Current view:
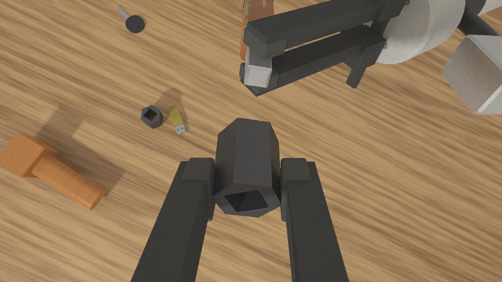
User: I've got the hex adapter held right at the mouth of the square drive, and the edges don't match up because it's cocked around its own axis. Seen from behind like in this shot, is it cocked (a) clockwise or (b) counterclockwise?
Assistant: b
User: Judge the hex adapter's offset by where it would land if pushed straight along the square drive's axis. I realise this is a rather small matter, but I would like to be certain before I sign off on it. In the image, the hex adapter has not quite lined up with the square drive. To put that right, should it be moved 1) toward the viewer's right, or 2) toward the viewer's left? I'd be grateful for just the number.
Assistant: 1
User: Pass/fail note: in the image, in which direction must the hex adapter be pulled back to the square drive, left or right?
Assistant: Right
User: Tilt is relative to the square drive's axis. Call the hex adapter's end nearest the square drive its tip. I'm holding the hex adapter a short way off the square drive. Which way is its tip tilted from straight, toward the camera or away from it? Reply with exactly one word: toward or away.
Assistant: toward
